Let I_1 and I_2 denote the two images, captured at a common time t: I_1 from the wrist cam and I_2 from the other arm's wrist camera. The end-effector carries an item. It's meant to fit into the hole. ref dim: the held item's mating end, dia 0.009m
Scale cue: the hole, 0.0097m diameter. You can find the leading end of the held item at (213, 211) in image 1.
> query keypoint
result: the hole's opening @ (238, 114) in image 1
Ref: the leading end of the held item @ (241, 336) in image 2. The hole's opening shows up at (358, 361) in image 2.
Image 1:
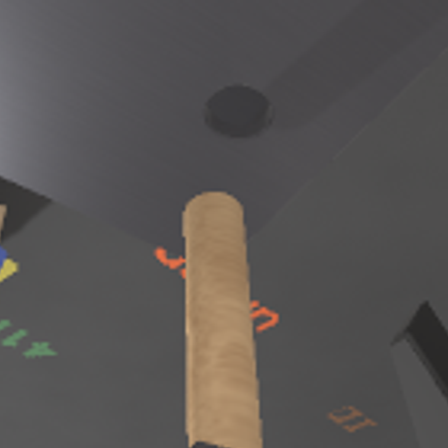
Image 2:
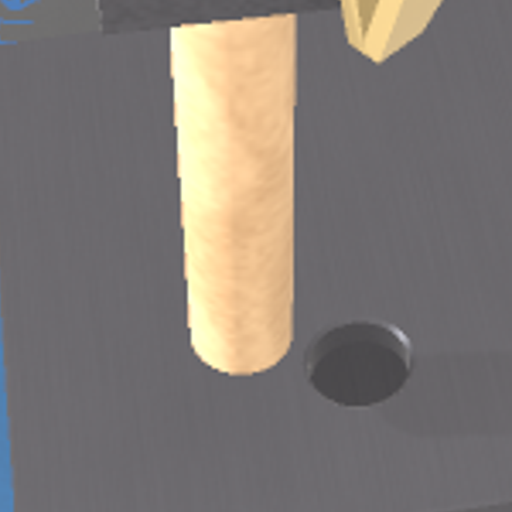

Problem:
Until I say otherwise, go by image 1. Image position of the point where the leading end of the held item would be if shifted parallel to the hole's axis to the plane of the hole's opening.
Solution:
(215, 165)

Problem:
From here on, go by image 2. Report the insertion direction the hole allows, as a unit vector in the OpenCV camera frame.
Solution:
[0.02, 0.56, 0.83]

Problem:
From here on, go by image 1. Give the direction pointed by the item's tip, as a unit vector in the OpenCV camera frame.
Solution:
[-0.07, -0.79, 0.61]

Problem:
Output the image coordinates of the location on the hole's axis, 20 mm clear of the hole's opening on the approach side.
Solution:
(237, 209)

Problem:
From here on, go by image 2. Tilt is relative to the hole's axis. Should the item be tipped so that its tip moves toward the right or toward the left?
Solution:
Its tip should move toward the right.

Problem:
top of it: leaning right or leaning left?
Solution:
right

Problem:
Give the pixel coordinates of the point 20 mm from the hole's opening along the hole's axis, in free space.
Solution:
(348, 226)

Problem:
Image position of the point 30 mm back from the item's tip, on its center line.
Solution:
(234, 106)

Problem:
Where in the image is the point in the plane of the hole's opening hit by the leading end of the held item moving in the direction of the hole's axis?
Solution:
(252, 401)

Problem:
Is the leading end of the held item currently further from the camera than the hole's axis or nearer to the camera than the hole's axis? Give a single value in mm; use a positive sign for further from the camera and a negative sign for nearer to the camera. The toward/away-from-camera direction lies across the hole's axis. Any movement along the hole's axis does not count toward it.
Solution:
-3.1

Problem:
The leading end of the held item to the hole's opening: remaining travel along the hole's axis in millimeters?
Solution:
10.3 mm

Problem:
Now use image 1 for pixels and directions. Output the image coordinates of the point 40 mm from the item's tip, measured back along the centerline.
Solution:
(224, 433)
